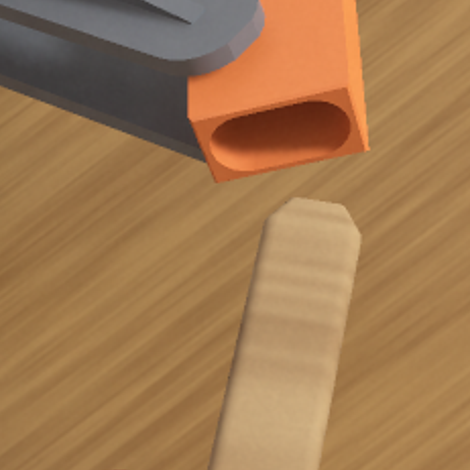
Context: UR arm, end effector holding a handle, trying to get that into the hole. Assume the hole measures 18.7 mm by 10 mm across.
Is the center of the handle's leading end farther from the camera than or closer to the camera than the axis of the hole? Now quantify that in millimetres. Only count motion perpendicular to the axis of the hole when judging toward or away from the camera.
Farther, 2.1 mm

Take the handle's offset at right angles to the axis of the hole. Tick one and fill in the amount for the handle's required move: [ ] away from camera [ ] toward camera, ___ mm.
Toward camera, 2.1 mm

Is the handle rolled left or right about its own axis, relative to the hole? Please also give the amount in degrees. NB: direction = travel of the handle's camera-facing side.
Right, 18 deg

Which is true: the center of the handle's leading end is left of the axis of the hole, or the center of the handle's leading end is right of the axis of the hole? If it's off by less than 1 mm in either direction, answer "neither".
Right

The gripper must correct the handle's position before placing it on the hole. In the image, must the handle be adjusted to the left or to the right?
To the left

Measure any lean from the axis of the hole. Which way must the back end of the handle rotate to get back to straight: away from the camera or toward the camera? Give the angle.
Toward the camera, 3°

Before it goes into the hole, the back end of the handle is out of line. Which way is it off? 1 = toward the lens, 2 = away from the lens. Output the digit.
2

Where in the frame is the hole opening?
(279, 136)

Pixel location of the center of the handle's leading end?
(317, 206)

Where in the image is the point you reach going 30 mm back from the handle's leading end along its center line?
(277, 401)

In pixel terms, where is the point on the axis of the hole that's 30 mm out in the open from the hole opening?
(287, 315)

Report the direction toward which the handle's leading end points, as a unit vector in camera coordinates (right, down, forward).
[0.20, -0.85, 0.49]

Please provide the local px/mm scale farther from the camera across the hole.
5.6

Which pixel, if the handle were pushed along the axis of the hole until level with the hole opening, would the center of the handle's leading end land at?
(313, 145)

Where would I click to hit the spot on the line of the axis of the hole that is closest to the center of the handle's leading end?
(282, 197)
